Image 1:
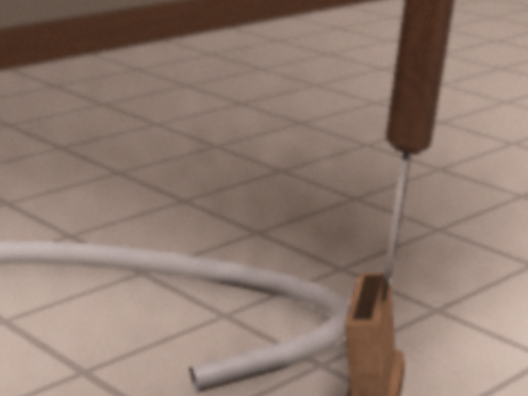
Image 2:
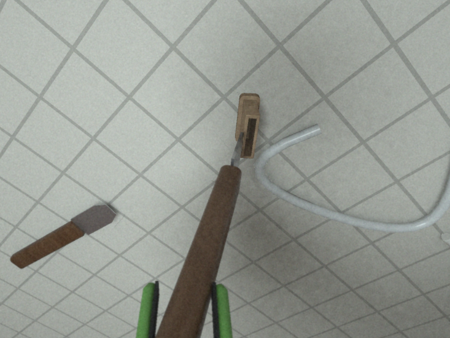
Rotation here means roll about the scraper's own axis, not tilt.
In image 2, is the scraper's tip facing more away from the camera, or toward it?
away
